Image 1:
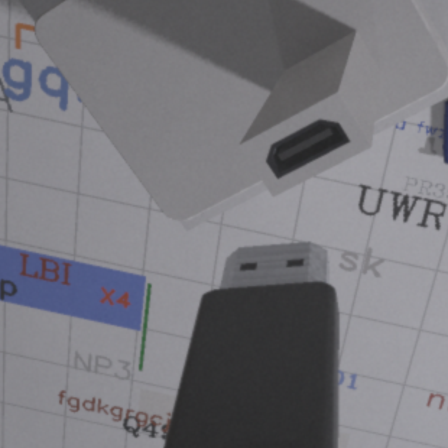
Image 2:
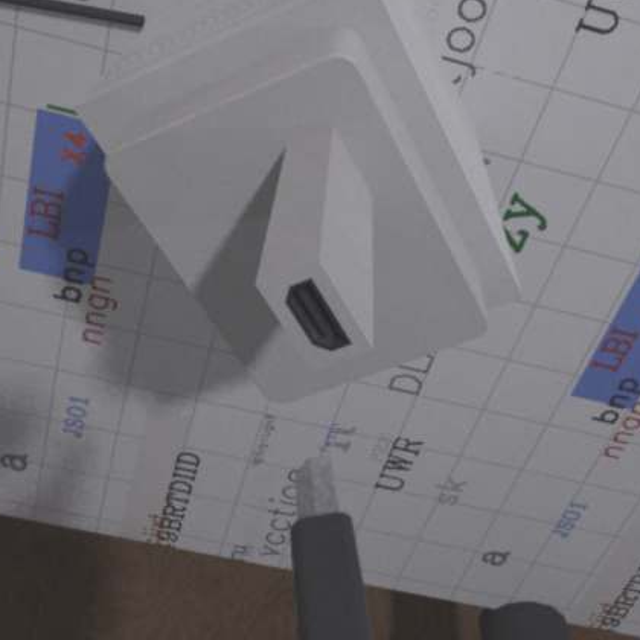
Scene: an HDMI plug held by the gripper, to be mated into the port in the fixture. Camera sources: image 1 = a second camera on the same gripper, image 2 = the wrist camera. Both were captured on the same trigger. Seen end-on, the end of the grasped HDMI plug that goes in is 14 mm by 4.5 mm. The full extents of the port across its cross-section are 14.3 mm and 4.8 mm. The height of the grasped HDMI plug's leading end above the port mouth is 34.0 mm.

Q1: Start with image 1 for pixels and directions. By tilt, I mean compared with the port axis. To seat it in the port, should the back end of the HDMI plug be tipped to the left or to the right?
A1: left
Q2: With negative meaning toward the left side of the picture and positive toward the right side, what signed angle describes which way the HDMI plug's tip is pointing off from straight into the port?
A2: -8°
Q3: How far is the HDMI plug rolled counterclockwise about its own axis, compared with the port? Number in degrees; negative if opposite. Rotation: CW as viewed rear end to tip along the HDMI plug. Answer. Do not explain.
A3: -25
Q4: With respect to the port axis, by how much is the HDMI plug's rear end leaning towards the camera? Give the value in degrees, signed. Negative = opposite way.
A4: -8
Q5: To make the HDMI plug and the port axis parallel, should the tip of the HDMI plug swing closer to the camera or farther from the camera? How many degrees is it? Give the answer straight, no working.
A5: 8 deg farther
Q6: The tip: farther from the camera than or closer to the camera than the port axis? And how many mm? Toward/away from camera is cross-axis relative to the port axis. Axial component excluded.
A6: 1.7 mm farther
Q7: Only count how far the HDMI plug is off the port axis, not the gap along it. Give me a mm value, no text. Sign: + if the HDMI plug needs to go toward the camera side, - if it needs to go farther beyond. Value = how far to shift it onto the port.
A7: 1.7
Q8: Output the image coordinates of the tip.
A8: (277,255)
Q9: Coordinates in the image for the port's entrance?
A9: (304,146)
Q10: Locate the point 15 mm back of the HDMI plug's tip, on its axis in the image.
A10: (266,342)
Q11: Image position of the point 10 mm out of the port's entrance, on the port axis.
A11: (296,168)
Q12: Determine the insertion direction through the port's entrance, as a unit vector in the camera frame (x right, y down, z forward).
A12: [0.08, -0.34, 0.94]
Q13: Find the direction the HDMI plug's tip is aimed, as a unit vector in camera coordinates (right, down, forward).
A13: [0.00, -0.50, 0.86]
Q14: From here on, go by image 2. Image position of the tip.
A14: (313,496)
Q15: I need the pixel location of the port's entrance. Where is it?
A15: (315,317)
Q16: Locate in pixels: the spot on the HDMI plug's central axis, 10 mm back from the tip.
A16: (323,571)
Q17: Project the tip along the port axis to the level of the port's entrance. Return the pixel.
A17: (328,314)
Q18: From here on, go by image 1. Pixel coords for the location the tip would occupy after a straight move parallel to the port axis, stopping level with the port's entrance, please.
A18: (310,157)
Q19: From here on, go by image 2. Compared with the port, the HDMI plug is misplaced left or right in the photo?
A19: Right
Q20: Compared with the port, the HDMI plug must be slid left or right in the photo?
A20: Left
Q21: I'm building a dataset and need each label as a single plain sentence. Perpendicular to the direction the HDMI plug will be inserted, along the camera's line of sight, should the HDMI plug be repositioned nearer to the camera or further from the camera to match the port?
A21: It should be repositioned further from the camera.
